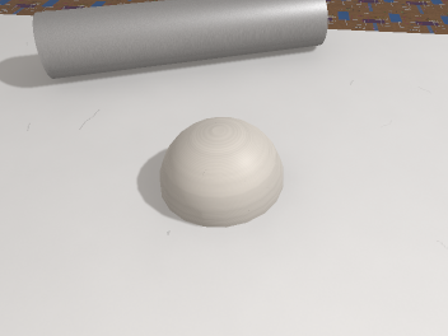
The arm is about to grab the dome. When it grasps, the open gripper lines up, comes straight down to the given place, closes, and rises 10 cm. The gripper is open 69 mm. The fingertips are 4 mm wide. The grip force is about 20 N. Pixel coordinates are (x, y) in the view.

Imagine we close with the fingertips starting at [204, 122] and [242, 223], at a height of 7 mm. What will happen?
It's held firmly, and lifts cleanly.
